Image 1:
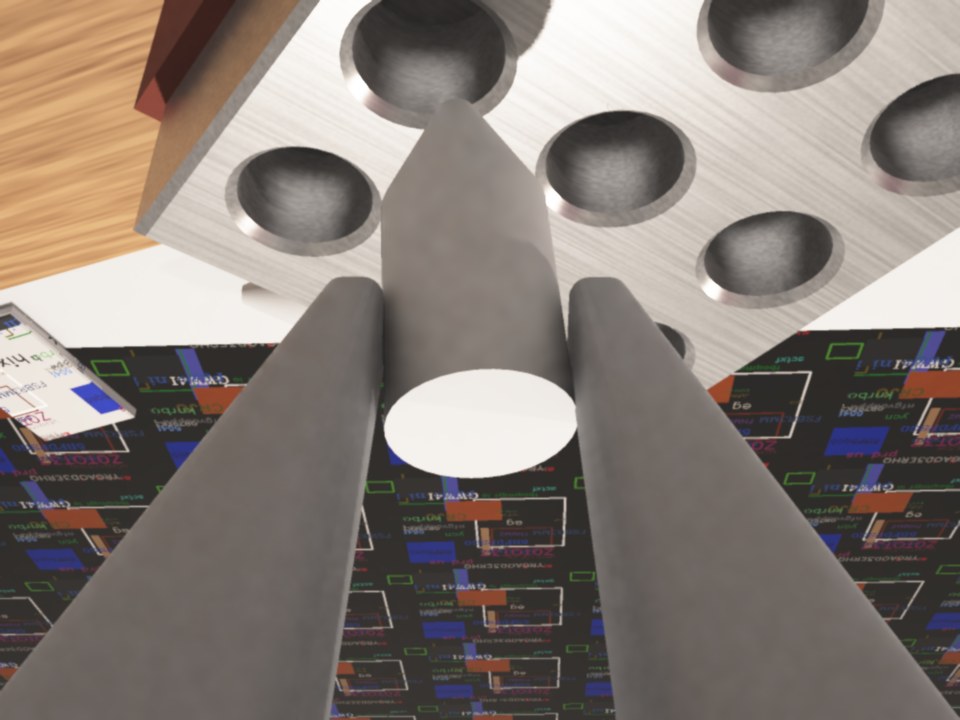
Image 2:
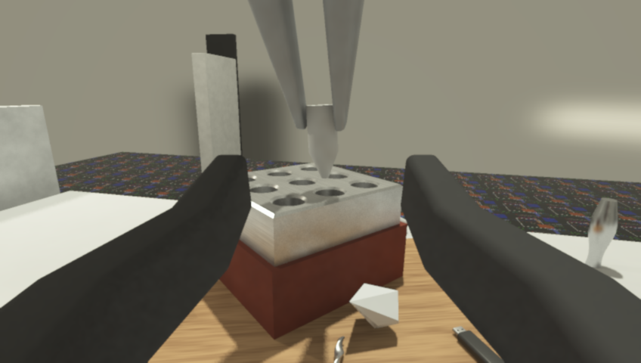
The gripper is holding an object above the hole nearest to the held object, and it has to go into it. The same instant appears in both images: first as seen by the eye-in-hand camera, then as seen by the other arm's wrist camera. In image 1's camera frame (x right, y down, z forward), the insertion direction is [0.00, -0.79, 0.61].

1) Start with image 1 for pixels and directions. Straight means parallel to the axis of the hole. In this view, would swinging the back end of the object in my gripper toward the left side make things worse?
No

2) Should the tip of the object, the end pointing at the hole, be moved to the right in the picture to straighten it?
Yes
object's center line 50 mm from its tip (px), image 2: (321, 112)

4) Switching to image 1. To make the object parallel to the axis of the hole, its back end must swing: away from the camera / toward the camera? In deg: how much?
0°

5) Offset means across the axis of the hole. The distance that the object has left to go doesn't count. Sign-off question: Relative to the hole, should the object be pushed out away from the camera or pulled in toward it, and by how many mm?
In toward the camera, 0.7 mm

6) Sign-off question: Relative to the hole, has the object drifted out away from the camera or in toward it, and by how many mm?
Out away from the camera, 0.7 mm
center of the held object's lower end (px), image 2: (325, 177)
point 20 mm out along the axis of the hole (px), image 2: (330, 166)

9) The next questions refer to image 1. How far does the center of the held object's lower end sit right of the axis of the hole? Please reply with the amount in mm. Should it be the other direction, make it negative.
4.3
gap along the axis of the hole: 10.5 mm
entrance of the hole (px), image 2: (329, 191)
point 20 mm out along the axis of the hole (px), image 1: (424, 153)
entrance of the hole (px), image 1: (428, 62)
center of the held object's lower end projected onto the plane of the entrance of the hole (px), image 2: (324, 190)
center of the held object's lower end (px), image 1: (455, 113)
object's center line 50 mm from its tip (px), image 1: (478, 390)
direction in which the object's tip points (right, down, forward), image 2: [0.05, 0.97, 0.25]
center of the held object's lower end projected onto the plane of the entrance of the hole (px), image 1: (456, 67)
